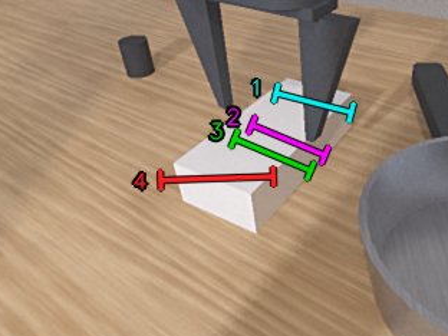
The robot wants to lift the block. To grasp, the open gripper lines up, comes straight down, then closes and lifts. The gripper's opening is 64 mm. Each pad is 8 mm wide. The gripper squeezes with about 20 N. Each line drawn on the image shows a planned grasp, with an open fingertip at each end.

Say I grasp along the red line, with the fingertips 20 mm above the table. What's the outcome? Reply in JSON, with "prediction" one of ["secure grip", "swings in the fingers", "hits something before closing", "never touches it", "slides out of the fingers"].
{"prediction": "hits something before closing"}
